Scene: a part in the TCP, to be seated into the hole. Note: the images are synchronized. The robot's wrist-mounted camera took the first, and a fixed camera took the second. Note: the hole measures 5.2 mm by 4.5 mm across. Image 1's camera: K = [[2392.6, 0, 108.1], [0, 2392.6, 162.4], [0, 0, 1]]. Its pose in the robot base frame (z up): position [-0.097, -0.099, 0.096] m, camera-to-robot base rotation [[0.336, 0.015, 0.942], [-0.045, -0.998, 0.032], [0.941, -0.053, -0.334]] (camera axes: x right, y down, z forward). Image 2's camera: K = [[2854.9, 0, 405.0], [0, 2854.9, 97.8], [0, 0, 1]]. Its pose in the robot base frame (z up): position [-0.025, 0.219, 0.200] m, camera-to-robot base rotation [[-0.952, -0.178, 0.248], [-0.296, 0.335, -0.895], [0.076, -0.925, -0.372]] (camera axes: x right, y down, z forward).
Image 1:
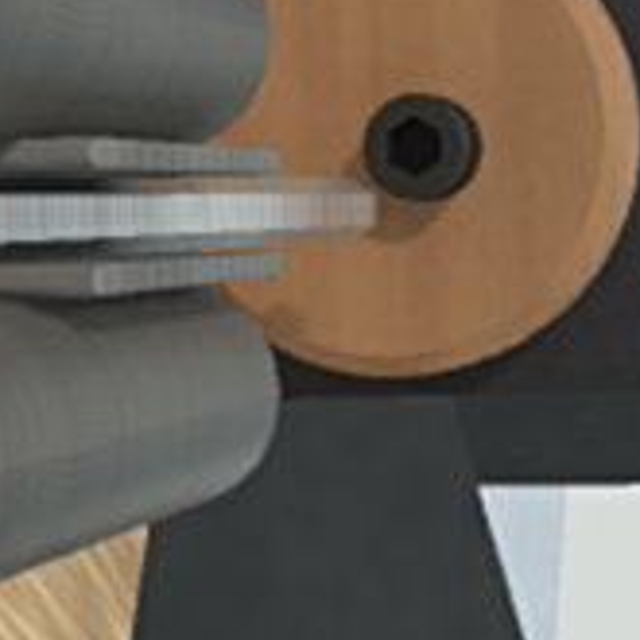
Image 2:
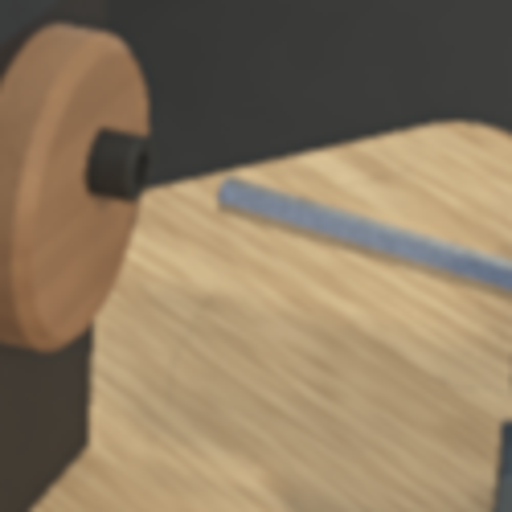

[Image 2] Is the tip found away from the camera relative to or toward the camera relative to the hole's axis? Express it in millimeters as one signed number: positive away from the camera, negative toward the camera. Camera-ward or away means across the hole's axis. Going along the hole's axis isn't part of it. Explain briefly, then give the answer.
Image 2: tip at (221, 193), hole at (141, 169)
Image 1: tip at (349, 209), hole at (414, 146)
Let g be the gap along the axis, d the offset away from image 2's camera, and s the offset downward in image 2
s ≈ 0.9 mm
In image 2 it looks 10.6 mm out along the axis: 0.94 g + 0.33 d = 10.6
In image 1 it looks 5.4 mm across the axis (down is positive): 0.96 d - 0.28 s = 5.4
Solving: g = 9.2 mm, d = 5.9 mm
Answer: 5.9
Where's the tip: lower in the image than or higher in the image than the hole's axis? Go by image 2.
Lower
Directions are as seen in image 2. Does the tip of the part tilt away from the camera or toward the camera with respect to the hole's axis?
Toward
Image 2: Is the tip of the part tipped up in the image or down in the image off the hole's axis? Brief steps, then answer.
Tip at (221, 193)
30 mm back along its center line: (442, 260)
If it were straight, that would be at (445, 237)
The difference has a component of 22.5 px down in the image
At about 7.95 px/mm, that's 22.5 / 7.95 = 2.8 mm
Its back end leans asin(2.8 / 30) = 5° that way, so its tip points up in the image
Answer: Up
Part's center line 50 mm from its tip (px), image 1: (62, 217)
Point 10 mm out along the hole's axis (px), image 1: (386, 143)
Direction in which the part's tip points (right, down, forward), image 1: [0.43, 0.01, 0.90]
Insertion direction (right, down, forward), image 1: [0.34, 0.01, 0.94]
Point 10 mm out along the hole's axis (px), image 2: (215, 184)
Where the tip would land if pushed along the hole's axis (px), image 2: (154, 179)
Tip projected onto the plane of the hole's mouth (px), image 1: (377, 208)
